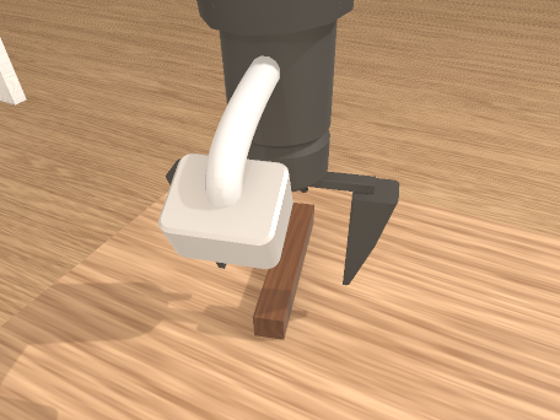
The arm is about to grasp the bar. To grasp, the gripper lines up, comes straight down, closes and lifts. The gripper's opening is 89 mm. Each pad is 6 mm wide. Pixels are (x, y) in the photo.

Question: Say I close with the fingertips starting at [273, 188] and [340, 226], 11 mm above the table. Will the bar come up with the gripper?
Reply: No
